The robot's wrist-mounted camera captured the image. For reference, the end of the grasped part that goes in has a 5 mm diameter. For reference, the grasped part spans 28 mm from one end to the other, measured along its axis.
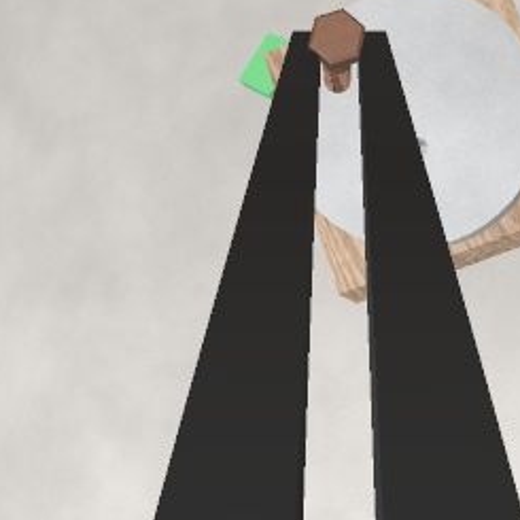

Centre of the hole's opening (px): [416, 148]
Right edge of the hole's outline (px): [427, 148]
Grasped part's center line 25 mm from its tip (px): [337, 41]
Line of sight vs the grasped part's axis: 14.0 deg
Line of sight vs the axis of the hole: 12.0 deg

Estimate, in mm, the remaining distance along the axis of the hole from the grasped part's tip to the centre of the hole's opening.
Hard to tell from nearly end-on: about 72 to 97 mm. A side view would settle it.
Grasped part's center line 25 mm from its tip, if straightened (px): [297, 45]
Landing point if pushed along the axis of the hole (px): [416, 148]

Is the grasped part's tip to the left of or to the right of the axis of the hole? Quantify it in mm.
Left, 0.2 mm

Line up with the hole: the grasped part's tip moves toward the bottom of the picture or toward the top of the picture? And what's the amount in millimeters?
0.0 mm
